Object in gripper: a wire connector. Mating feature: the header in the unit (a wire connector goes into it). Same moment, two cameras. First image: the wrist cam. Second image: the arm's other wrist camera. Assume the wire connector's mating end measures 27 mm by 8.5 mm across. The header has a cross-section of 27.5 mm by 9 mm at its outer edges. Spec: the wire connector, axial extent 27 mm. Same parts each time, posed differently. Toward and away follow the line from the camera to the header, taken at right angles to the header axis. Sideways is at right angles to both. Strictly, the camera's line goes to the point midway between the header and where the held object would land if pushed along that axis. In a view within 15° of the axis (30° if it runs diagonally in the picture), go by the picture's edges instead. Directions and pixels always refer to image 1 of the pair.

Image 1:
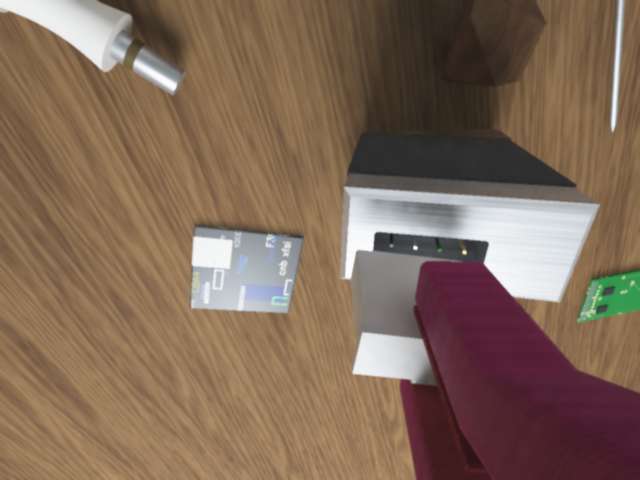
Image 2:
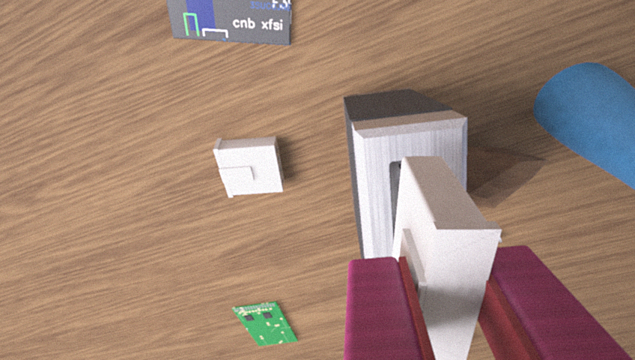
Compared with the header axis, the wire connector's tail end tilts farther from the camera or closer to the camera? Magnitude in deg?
farther, 3 deg
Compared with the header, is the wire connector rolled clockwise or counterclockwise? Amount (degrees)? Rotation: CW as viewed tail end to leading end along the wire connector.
clockwise, 6 deg
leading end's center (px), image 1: (411, 271)
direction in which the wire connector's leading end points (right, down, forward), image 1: [0.03, -0.47, 0.88]

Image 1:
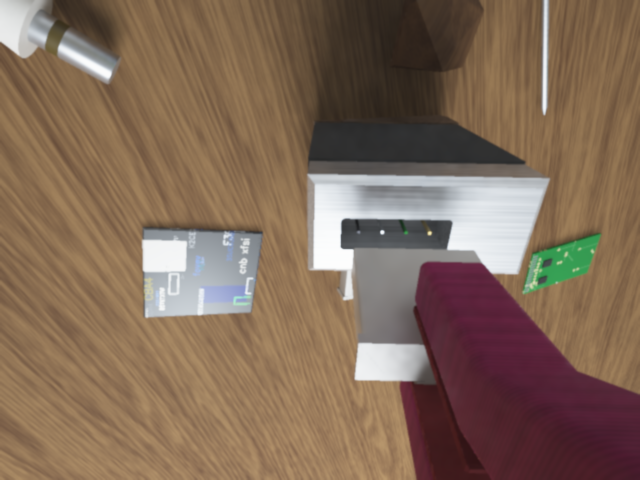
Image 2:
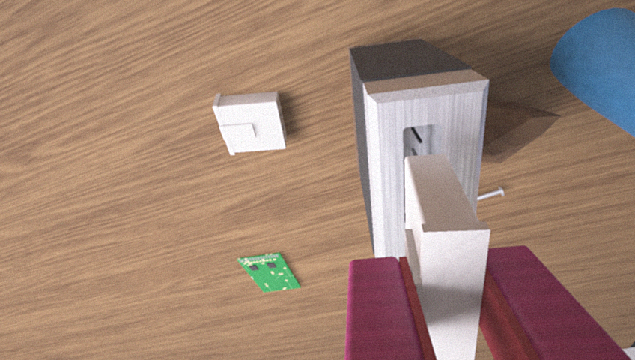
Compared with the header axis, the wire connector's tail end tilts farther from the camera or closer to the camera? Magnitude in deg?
farther, 4 deg
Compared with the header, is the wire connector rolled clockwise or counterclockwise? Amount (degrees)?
0 deg
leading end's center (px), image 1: (411, 263)
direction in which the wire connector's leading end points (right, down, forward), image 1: [0.02, -0.54, 0.84]

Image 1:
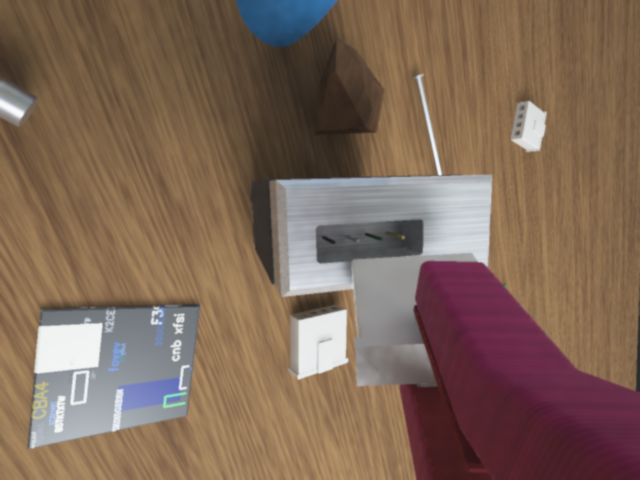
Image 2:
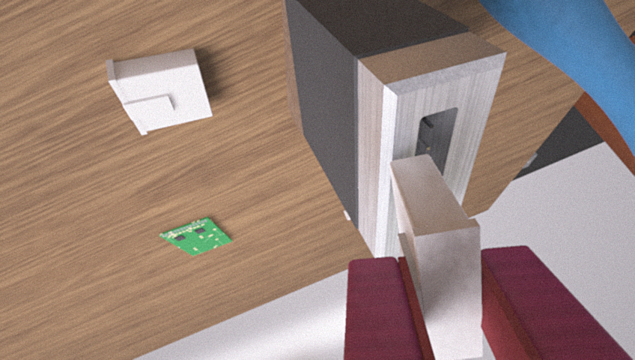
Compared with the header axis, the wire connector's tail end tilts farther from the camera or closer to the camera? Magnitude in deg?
closer, 7 deg
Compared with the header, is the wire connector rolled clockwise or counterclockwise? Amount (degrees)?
counterclockwise, 5 deg
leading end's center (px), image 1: (410, 271)
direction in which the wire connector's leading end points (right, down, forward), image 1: [0.03, -0.47, 0.88]

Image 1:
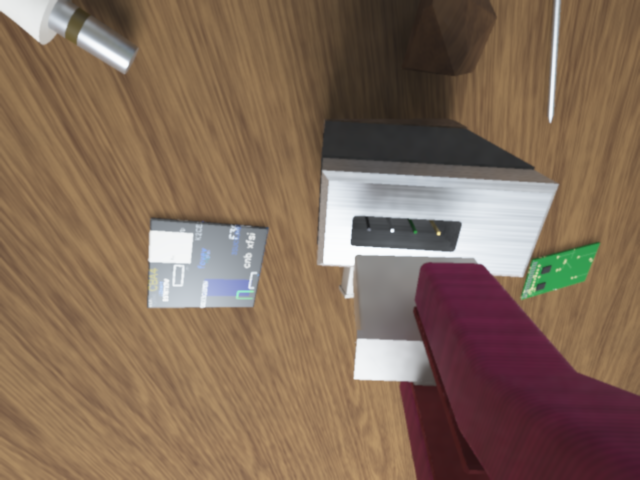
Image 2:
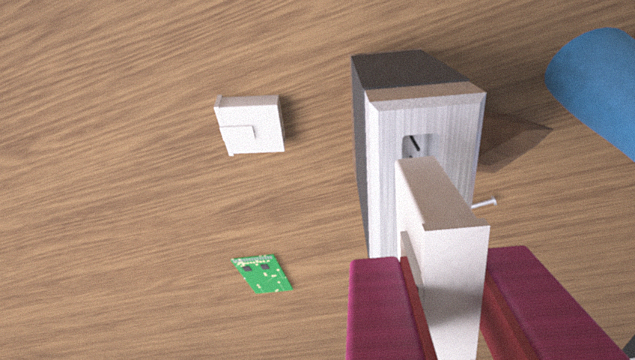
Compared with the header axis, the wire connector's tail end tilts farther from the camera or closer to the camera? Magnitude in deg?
0 deg
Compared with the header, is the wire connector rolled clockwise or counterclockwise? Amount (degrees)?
counterclockwise, 2 deg
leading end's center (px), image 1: (412, 271)
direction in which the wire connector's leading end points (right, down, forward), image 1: [0.04, -0.47, 0.88]

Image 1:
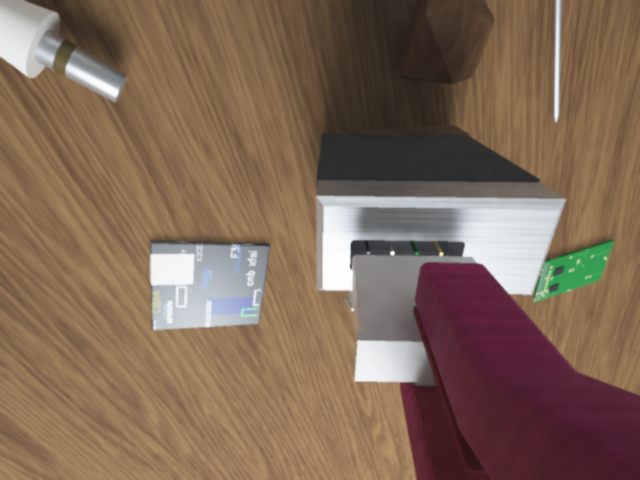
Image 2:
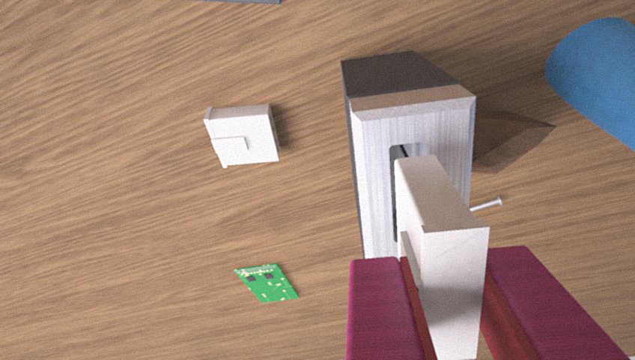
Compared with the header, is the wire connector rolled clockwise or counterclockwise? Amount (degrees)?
0 deg
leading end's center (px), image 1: (411, 271)
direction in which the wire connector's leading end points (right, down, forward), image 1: [0.03, -0.47, 0.88]
